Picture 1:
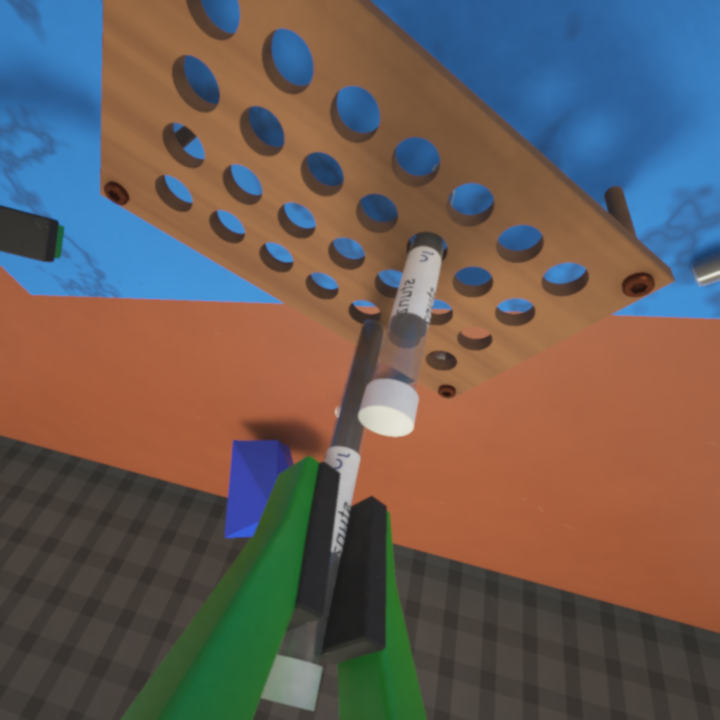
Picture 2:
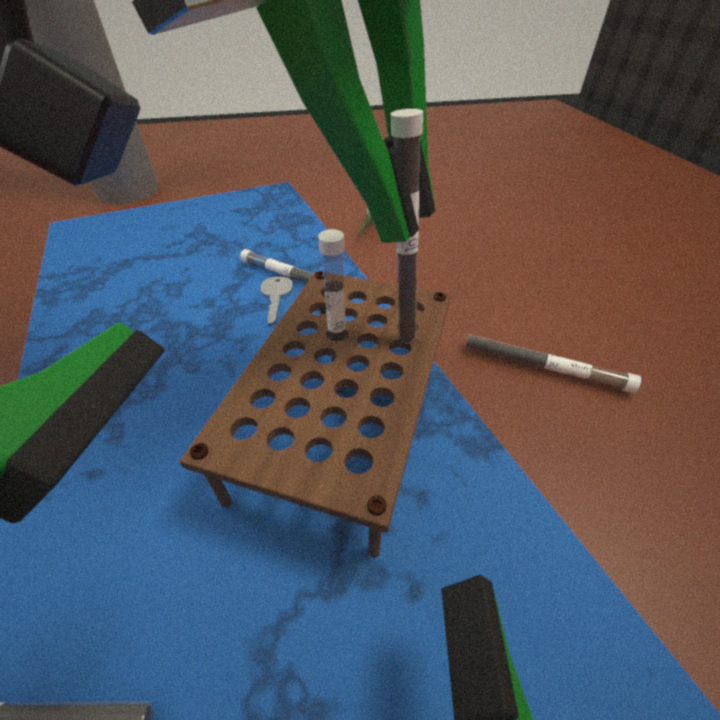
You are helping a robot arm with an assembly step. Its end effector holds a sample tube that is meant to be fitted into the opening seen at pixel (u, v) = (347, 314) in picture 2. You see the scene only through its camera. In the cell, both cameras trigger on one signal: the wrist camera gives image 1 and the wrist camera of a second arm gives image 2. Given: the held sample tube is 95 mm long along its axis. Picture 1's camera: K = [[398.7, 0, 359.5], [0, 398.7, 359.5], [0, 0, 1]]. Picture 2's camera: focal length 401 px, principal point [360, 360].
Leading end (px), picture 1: [373, 328]
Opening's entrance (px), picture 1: [472, 282]
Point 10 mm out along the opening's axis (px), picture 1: [469, 307]
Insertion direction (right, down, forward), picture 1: [0.24, -0.76, 0.60]
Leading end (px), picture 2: [407, 338]
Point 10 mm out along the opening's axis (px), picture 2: [347, 298]
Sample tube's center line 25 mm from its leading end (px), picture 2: [407, 295]
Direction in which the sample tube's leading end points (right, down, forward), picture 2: [0.08, 0.73, 0.68]
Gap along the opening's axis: 1.6 mm
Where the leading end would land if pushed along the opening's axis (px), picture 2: [407, 341]
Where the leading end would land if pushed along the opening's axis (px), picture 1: [374, 324]
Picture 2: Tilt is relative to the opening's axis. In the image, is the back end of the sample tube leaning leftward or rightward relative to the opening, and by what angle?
Leftward, 5°
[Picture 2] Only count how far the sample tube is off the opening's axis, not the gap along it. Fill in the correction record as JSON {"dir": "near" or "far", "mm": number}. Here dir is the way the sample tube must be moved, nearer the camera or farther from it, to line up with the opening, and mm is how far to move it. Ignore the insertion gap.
{"dir": "far", "mm": 19.2}
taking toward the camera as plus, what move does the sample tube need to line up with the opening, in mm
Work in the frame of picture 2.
-19.2 mm
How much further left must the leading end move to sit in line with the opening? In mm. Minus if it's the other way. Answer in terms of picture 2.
+30.4
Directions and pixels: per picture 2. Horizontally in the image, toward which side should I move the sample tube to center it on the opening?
The left.
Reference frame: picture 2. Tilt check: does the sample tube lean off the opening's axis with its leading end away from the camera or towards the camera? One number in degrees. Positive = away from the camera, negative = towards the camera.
-2
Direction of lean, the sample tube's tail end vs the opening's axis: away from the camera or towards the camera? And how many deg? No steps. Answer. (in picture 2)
2° away
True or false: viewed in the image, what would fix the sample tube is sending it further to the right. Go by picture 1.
True
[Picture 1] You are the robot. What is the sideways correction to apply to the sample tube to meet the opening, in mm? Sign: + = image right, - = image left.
+25.8 mm
